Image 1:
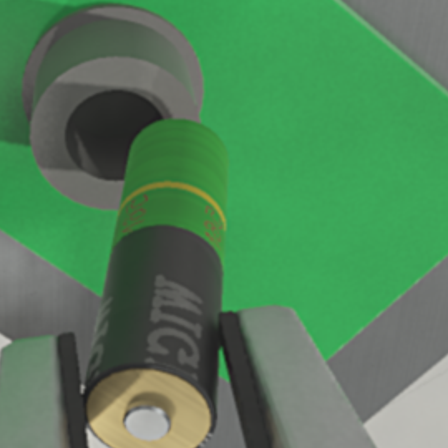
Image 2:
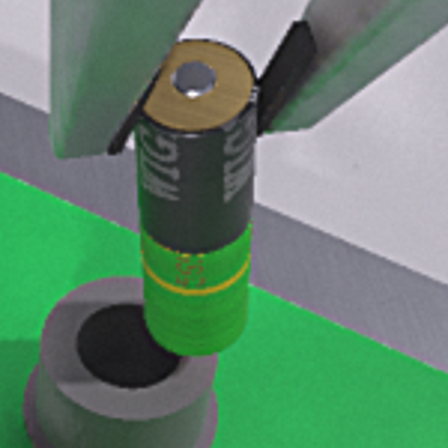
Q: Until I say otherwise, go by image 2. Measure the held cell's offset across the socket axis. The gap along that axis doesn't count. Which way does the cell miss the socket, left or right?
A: right
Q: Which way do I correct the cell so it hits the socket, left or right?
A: left
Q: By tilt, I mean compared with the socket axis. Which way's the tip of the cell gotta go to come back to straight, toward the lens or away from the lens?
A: Toward
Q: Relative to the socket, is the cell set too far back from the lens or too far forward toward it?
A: Too far back from the lens, 2 mm.
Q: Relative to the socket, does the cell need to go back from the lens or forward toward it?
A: Forward toward the lens, 2 mm.
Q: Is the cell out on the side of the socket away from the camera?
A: Yes
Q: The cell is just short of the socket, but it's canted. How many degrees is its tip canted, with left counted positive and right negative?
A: -6°
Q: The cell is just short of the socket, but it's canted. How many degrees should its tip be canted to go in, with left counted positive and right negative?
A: +6°
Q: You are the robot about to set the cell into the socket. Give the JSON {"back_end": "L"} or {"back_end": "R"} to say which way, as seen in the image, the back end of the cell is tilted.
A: {"back_end": "L"}
